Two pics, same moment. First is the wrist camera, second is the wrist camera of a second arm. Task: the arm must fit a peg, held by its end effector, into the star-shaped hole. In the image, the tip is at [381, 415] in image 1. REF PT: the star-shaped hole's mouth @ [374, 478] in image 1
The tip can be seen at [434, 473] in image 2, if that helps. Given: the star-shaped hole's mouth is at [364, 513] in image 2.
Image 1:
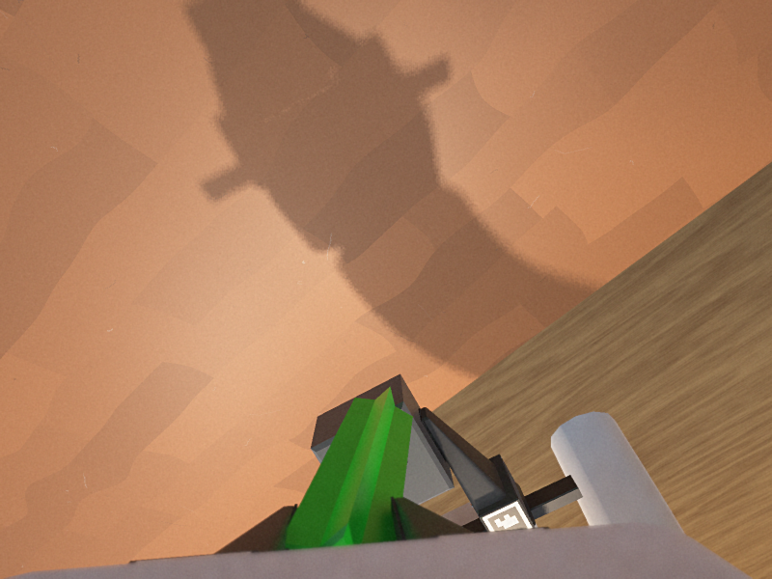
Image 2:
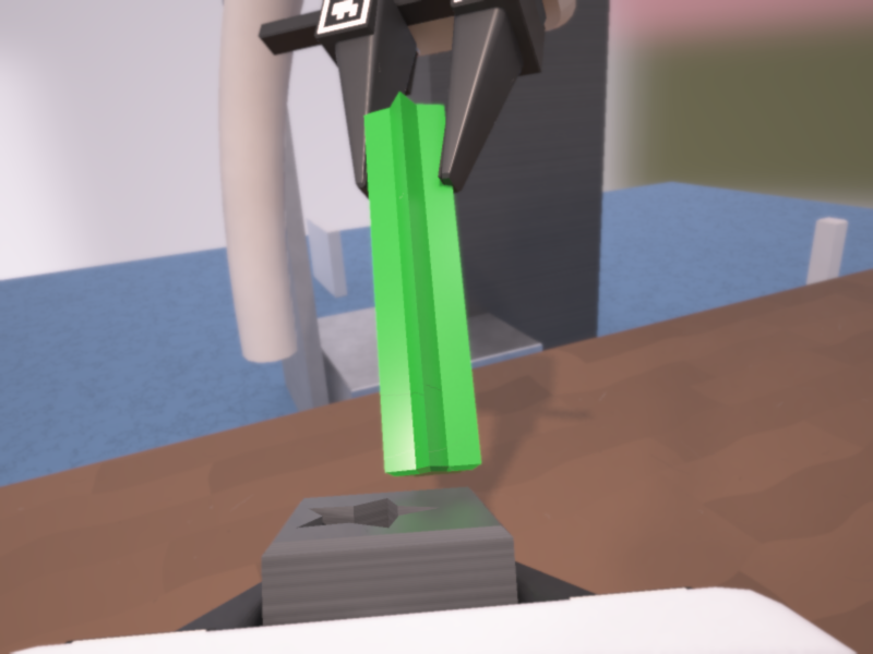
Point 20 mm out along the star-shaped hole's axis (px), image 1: [374, 513]
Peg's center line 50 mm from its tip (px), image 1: [362, 476]
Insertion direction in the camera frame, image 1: [-0.01, -0.24, 0.97]
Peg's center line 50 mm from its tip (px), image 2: [417, 267]
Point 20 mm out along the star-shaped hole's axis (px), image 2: [359, 403]
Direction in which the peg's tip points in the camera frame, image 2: [0.08, 0.95, -0.29]
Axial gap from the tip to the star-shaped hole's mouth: 2.9 mm
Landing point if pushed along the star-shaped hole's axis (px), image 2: [435, 487]
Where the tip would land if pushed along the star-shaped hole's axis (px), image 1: [381, 411]
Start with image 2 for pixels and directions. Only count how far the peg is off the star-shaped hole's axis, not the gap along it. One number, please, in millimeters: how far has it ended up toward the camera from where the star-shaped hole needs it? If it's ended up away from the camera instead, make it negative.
-23.0 mm
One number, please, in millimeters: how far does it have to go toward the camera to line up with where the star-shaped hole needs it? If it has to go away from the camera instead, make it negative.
+23.0 mm
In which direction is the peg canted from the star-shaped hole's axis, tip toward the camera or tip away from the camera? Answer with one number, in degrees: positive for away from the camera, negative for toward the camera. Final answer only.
-11
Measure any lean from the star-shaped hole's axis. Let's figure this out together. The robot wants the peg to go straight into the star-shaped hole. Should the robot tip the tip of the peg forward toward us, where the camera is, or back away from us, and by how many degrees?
Back away from us, 11 degrees.
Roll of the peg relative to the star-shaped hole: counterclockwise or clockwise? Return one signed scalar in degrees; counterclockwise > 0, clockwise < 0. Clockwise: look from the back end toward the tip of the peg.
-27
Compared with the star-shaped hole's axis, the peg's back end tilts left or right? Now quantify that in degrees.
Left, 1°
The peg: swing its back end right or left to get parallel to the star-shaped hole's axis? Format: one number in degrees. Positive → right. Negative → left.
1
